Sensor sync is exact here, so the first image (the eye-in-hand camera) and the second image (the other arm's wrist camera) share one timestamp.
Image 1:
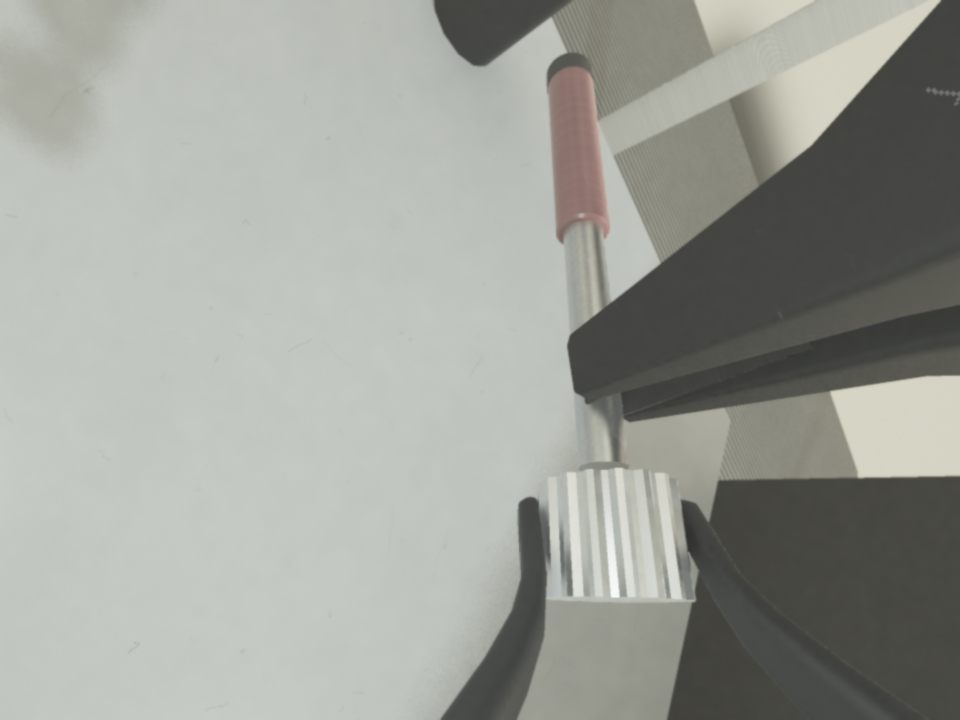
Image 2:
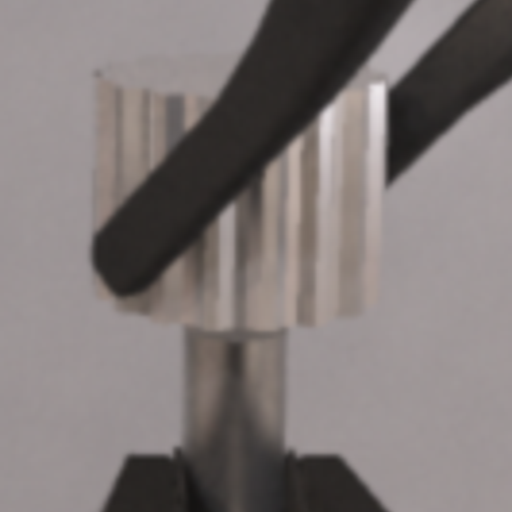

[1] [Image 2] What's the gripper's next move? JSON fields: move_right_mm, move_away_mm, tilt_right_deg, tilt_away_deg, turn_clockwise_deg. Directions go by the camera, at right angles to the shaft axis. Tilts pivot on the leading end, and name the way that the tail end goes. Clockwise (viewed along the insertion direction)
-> {"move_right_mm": 0.0, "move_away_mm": 0.1, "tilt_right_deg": 0, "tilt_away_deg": 0, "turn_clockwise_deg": 0}
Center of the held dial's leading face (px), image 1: (605, 486)
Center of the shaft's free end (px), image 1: (603, 468)
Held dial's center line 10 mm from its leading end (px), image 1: (611, 547)
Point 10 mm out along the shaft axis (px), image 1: (608, 527)
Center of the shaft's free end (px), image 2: (235, 325)
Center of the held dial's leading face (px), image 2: (236, 288)
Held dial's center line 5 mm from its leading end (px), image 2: (237, 228)
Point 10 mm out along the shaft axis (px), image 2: (237, 206)
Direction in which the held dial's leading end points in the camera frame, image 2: [-0.01, 0.98, 0.18]
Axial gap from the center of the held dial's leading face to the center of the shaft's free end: 3.2 mm
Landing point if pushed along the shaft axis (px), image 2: (235, 326)
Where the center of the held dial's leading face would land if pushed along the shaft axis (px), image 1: (604, 467)
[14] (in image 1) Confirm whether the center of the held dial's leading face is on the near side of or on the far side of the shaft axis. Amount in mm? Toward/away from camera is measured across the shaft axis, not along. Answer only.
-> 0.1 mm to the near side
